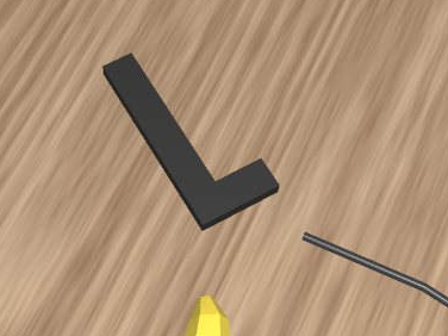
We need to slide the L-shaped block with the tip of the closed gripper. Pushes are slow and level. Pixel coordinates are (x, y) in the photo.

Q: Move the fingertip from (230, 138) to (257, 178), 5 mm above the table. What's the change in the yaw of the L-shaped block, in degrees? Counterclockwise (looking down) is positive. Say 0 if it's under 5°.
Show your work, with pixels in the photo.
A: In the photo, it goes mostly down.
The center of mass is at (181, 148).
The push's line passes right of the center of mass.
Pushing down, right of the center of mass, turns it clockwise.
Answer: -9
